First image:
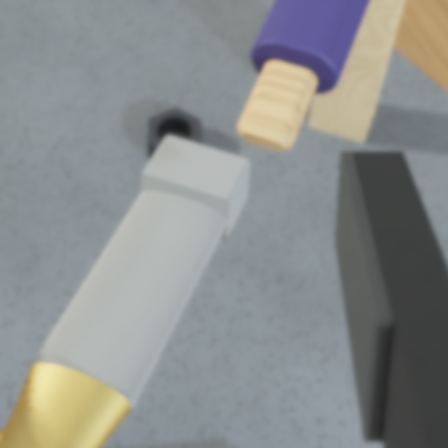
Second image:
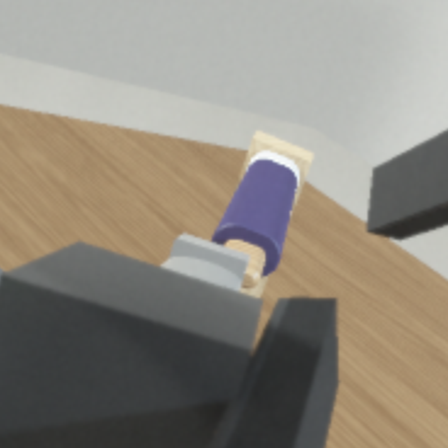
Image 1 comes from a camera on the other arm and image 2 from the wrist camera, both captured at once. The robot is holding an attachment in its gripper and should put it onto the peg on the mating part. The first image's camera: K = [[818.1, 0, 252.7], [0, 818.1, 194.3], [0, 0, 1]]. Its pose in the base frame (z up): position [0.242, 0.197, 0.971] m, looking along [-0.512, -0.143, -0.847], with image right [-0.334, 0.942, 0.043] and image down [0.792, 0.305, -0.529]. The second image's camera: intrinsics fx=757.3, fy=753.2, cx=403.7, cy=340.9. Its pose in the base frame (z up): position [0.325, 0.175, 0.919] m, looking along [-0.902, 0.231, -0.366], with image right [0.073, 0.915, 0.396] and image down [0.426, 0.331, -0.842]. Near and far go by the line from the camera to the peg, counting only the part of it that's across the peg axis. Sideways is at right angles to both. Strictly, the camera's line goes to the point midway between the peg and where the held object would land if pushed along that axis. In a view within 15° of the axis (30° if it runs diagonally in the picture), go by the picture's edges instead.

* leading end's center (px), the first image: x=207, y=167
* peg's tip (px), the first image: x=262, y=141
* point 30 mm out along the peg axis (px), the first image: x=199, y=286
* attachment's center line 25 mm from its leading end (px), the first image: x=143, y=278
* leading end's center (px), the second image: x=210, y=265
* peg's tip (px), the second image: x=236, y=276
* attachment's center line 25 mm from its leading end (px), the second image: x=195, y=286
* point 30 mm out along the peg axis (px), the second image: x=216, y=330
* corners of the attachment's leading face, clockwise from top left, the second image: x=182, y=232, x=251, y=255, x=237, y=297, x=169, y=275
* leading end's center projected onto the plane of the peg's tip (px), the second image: x=218, y=248
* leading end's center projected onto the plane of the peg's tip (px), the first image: x=231, y=115
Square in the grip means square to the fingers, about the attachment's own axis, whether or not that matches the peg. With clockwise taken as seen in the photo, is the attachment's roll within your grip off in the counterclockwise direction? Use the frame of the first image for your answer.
No
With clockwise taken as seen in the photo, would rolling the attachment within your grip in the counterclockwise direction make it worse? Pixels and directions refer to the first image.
No
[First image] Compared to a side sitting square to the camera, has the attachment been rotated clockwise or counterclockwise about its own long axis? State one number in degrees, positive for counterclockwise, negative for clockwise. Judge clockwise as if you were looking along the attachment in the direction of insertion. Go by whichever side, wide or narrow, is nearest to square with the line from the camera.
+19.0
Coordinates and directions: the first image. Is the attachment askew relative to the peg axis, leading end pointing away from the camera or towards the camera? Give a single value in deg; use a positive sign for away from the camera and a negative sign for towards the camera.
+11.1
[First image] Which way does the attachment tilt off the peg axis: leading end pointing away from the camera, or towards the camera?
away
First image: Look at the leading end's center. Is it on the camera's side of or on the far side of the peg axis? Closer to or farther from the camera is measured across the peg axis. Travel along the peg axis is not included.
camera's side
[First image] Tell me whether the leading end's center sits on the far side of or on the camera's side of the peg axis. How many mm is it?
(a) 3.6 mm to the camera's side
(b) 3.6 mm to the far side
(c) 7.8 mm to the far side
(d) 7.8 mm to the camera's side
a
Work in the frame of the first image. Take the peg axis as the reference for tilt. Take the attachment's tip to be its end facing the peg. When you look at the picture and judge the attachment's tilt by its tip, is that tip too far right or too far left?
The tip is too far right.
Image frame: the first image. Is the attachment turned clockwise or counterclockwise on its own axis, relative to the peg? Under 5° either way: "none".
none
